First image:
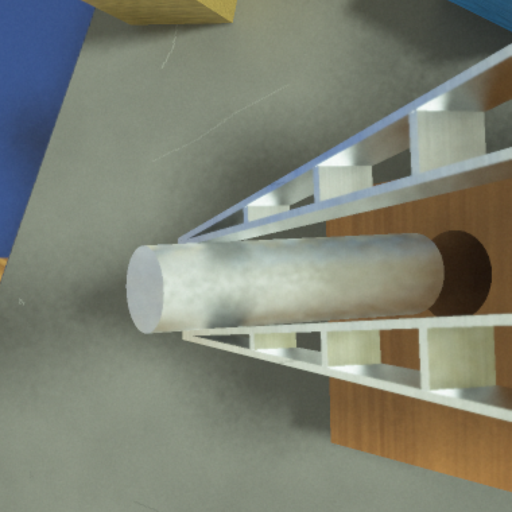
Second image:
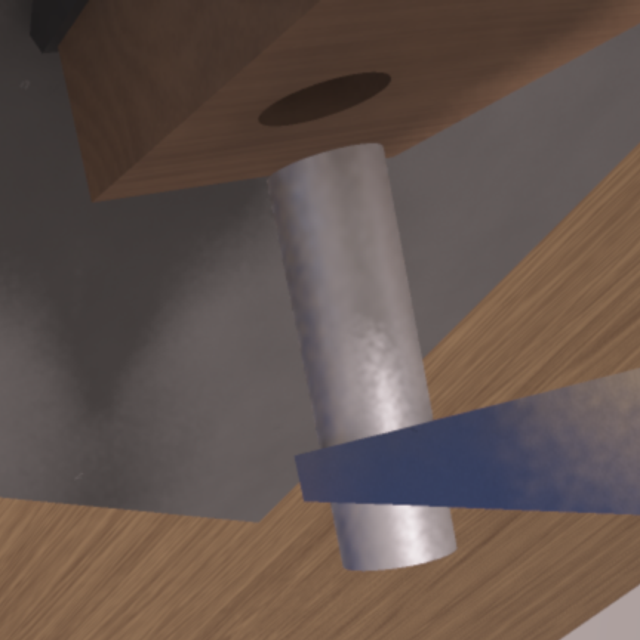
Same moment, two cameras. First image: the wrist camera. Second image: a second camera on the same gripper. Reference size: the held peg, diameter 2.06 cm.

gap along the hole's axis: 11 mm
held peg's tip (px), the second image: (324, 165)
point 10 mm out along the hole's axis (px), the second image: (334, 157)
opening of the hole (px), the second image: (323, 100)
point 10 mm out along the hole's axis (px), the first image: (418, 278)
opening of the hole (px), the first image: (452, 276)

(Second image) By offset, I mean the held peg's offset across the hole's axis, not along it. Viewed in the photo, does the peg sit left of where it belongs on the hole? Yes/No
Yes

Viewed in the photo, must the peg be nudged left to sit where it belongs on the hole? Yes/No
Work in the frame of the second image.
No
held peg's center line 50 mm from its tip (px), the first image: (232, 284)

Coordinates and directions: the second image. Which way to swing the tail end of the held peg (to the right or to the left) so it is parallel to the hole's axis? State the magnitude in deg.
0°
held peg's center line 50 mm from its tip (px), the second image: (376, 438)
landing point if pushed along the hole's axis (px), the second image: (312, 105)
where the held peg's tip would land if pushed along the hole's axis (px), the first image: (446, 271)
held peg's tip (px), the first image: (411, 273)

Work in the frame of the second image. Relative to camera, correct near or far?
Near

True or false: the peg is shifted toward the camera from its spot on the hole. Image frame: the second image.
False
